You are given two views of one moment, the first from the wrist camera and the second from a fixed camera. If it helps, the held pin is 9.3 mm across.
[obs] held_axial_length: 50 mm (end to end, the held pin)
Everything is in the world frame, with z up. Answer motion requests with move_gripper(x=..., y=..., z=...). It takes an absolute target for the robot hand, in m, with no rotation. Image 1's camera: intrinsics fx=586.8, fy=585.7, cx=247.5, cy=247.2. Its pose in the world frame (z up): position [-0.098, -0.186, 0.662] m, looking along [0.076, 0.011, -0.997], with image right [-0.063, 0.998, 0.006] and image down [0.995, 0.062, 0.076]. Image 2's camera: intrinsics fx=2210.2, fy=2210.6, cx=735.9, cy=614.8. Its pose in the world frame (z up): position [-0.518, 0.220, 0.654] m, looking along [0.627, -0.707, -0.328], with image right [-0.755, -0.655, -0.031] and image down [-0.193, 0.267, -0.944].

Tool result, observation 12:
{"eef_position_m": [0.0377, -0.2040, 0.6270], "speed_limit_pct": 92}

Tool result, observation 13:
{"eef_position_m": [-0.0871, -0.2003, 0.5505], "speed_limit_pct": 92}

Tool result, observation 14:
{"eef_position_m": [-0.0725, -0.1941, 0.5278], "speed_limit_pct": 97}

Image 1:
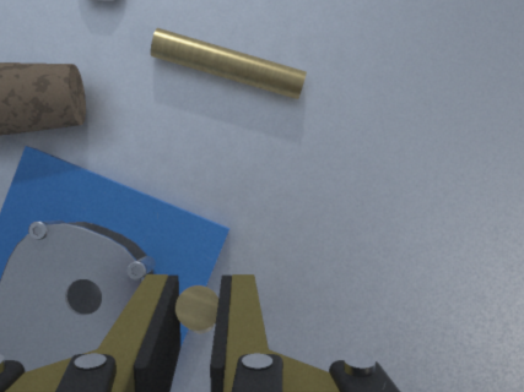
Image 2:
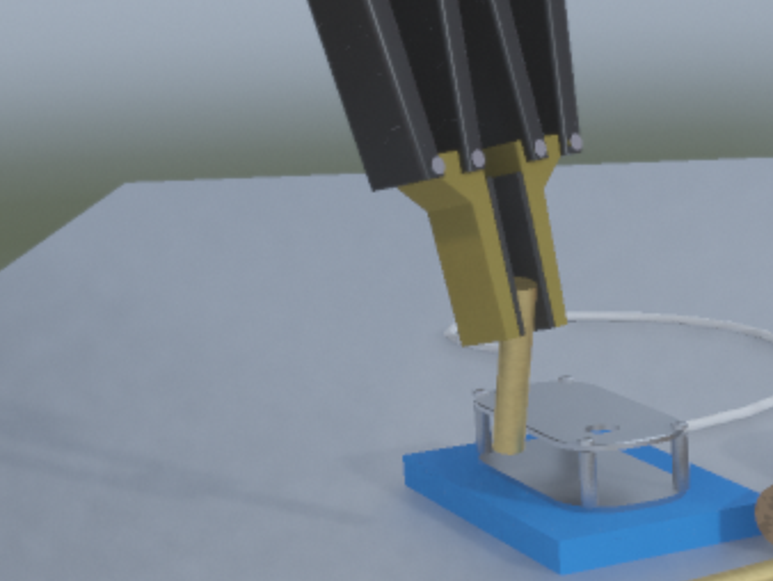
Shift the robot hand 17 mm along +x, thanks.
move_gripper(x=-0.0555, y=-0.1941, z=0.5278)

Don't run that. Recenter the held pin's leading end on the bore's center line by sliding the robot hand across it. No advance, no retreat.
move_gripper(x=-0.0761, y=-0.2285, z=0.5278)
